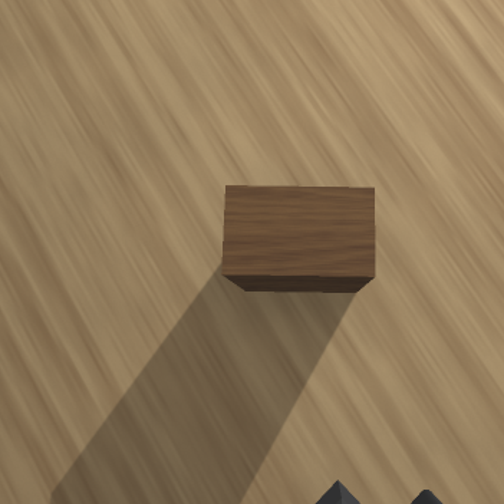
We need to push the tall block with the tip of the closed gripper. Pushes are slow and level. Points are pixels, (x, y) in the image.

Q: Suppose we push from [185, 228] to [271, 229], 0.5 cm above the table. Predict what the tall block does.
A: It slides, and turns clockwise by about 20° (seen from above).

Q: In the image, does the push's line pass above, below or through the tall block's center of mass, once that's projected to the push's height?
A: Above it

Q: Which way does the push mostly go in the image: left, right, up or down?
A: right
